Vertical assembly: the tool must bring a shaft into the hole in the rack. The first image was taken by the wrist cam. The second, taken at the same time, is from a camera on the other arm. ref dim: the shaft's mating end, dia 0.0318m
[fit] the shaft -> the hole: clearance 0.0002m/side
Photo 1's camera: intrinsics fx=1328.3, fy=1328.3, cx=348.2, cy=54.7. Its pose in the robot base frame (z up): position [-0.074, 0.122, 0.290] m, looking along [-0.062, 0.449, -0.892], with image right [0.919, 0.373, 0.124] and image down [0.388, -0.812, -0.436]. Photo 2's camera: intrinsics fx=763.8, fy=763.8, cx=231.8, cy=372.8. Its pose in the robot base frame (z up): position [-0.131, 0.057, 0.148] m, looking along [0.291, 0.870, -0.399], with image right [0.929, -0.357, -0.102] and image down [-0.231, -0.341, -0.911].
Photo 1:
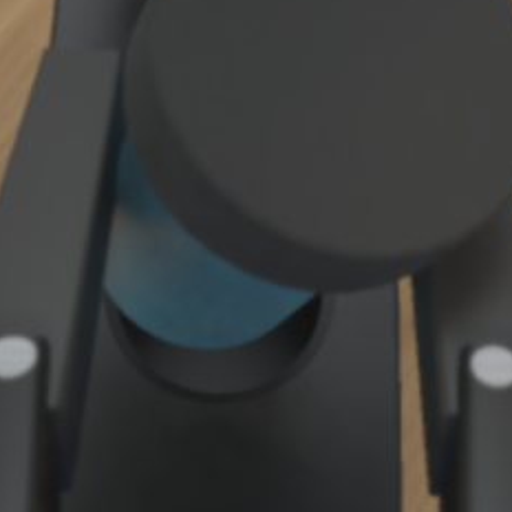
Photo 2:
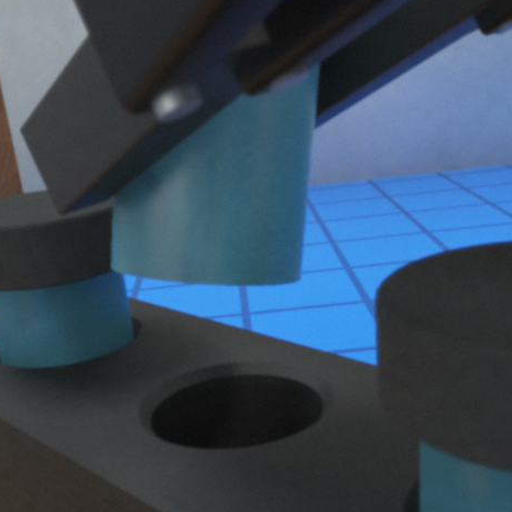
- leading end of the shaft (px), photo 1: (204, 234)
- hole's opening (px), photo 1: (221, 286)
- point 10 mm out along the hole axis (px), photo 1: (224, 267)
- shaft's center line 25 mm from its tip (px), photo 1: (257, 172)
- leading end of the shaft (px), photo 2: (206, 271)
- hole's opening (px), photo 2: (235, 400)
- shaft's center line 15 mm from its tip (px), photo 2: (211, 180)
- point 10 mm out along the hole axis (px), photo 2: (229, 350)
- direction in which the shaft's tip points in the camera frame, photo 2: [-0.06, 0.97, 0.25]
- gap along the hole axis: 25.5 mm
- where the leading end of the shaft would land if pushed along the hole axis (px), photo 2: (222, 407)
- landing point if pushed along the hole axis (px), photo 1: (200, 286)

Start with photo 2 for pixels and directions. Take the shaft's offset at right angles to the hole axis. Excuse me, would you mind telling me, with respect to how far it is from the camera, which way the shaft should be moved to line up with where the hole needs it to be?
Farther from the camera

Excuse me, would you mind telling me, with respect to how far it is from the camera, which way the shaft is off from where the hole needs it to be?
Too near the camera

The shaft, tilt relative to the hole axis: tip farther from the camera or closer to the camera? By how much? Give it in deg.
9° closer

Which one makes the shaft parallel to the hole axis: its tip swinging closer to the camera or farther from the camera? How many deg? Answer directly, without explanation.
9° farther

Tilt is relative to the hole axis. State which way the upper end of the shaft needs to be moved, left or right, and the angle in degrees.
Left, 10 degrees

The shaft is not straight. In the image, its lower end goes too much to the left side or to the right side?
left

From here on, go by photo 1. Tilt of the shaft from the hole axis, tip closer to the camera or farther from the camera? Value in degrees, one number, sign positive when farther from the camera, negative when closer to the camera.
-1
